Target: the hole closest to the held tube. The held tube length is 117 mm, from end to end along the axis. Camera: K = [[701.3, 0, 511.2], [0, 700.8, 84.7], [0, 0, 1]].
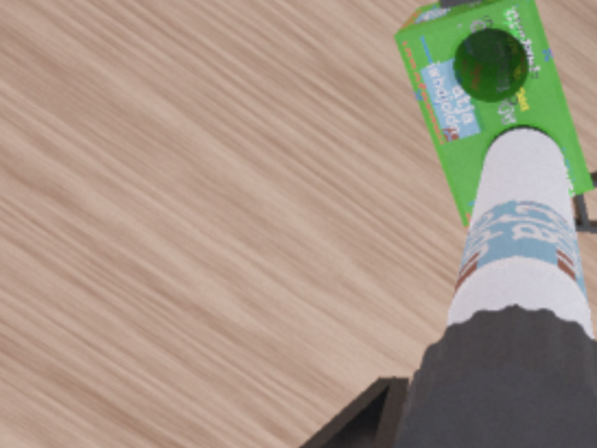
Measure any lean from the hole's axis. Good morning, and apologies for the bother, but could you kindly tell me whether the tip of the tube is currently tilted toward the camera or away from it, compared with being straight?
Away
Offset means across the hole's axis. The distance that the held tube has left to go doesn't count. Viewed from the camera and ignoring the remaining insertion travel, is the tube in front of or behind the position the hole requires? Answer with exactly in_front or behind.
in_front
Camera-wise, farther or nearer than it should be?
Nearer
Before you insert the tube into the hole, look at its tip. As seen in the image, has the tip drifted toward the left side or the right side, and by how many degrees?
The right side, 2 degrees
